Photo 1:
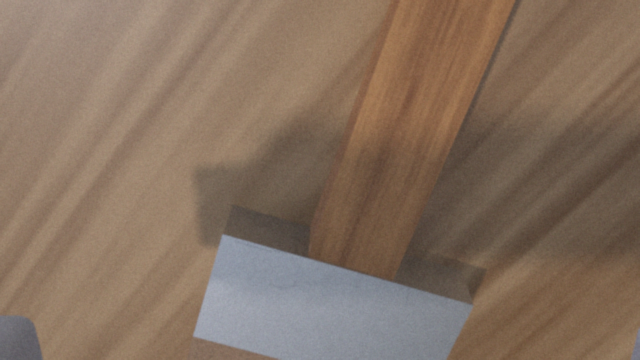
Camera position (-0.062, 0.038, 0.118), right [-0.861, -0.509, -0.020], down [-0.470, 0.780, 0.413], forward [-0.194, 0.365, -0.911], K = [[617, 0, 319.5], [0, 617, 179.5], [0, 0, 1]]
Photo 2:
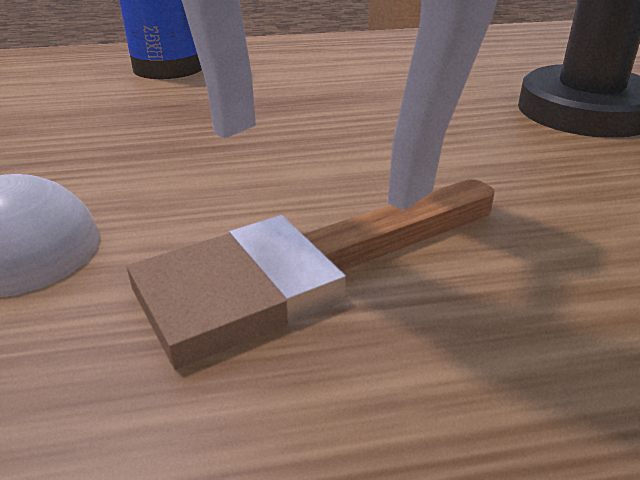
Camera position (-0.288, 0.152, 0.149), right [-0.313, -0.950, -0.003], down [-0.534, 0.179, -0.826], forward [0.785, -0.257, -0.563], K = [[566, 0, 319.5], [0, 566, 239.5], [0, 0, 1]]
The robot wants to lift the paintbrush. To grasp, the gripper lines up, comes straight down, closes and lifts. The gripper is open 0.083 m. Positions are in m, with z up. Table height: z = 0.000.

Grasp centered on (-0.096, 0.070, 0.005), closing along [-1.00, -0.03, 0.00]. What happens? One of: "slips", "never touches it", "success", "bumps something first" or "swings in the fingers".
success
